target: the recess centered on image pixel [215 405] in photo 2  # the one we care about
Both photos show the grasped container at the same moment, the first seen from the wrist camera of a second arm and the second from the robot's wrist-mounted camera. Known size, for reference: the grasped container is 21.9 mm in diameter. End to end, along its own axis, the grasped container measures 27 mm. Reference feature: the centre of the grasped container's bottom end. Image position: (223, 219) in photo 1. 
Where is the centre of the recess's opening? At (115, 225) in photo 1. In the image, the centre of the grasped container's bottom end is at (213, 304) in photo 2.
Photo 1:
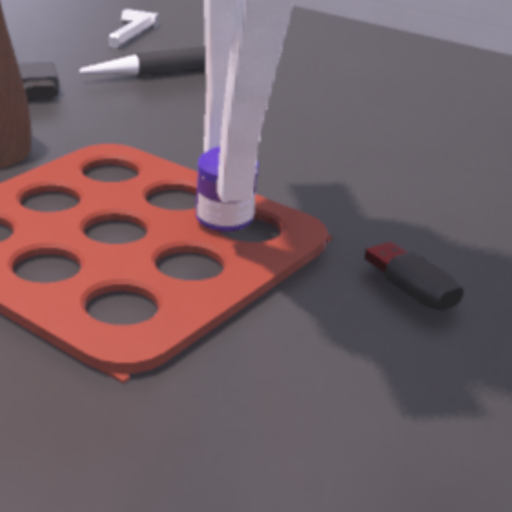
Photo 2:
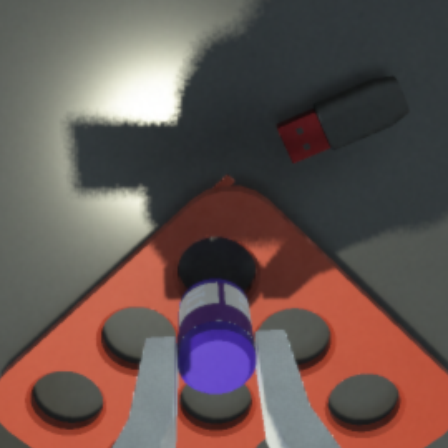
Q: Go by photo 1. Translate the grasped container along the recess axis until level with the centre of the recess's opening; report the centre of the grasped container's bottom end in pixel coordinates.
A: (223, 223)
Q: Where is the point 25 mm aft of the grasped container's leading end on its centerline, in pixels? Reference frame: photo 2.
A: (217, 363)
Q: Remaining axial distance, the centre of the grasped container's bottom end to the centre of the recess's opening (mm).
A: 1.8 mm
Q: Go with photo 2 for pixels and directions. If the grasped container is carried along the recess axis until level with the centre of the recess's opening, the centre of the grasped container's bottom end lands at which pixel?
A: (213, 301)
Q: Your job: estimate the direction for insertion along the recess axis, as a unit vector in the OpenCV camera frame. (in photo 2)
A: [0.00, -0.30, 0.95]
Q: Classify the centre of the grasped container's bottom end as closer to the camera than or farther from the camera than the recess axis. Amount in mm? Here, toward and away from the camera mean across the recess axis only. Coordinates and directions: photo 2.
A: closer, 41.5 mm
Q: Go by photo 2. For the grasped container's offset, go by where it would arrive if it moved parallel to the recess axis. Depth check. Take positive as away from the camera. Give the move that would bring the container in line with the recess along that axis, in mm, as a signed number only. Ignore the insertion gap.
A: +41.5
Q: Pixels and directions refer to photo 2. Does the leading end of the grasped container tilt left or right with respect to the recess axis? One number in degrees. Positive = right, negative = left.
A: -3.4
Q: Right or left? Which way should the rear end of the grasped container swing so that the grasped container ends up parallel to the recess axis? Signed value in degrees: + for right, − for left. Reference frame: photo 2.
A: -3.4
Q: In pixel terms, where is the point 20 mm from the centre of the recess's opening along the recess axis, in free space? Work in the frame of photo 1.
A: (115, 178)
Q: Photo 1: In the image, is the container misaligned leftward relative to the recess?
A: No
